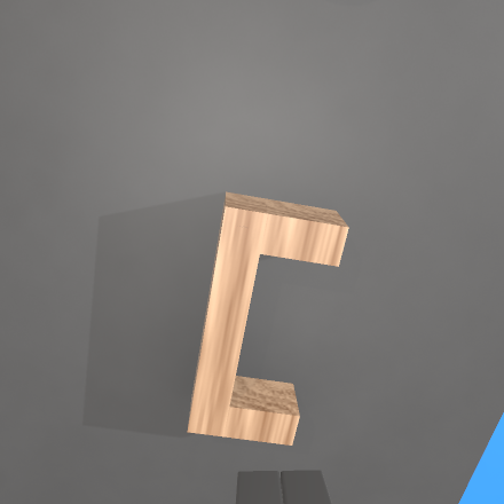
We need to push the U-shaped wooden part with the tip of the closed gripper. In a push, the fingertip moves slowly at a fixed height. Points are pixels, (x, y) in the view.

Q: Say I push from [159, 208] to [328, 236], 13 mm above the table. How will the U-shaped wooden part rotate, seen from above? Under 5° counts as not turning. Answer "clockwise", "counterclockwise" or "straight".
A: clockwise
